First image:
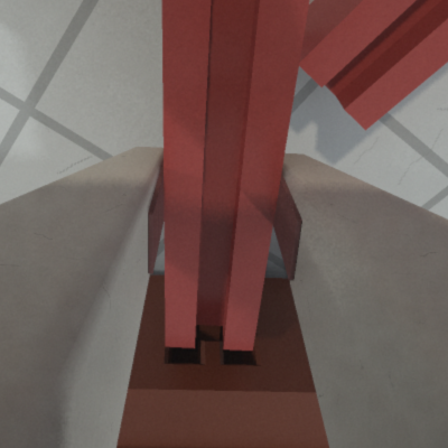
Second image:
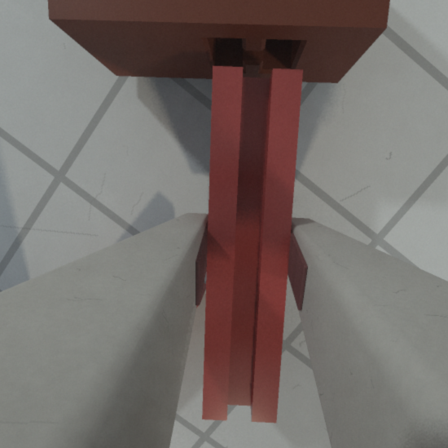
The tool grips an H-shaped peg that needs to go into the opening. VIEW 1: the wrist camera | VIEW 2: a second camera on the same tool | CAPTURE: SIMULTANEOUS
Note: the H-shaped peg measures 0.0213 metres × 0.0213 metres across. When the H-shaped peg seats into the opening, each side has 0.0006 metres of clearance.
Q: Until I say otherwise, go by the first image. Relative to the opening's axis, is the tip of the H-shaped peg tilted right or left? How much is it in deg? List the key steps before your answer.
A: Tip at (209, 314)
50 mm back along its center line: (221, 147)
If it were straight, that would be at (221, 146)
The difference has a component of 0.3 px right
At about 4.98 px/mm, that's 0.3 / 4.98 = 0.1 mm
Its back end leans asin(0.1 / 50) = 0° that way
Final answer: 0 deg
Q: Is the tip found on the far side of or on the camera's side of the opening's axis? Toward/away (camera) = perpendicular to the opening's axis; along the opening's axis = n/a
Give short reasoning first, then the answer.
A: The first image: tip at (209, 314), opening at (211, 326)
The second image: tip at (255, 81), opening at (253, 58)
Let g be the gap along the axis, d the offset away from the first image's camera, and s the offset to the right in the first image
s ≈ -0.8 mm
In the first image it looks 2.8 mm out along the axis: 0.64 g + 0.77 d = 2.8
In the second image it looks 5.4 mm out along the axis: 0.95 g + 0.32 d - 0.03 s = 5.4
Solving: g = 6.2 mm, d = -1.5 mm
Final answer: camera's side
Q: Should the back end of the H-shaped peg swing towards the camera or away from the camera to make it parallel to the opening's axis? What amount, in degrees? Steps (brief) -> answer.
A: If it were straight, the H-shaped peg would be seen about 41° from end-on
It's seen about 41° from end-on
Its back end leans 41 - 41 = 0°
Final answer: 0 deg
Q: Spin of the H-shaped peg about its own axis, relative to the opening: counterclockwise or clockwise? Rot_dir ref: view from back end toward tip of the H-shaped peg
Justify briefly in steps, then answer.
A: Across its tip, its midline runs from (168, 312) to (249, 316)
Matched to the opening, that would run from (168, 313) to (249, 315)
So it's rolled about 2° clockwise
Final answer: clockwise
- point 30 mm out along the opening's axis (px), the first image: (218, 241)
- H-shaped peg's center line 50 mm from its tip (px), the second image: (245, 264)
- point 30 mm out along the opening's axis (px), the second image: (247, 173)
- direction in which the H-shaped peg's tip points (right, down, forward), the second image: [0.04, -0.98, -0.18]
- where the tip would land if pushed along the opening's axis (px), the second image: (256, 56)
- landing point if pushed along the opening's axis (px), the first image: (208, 330)
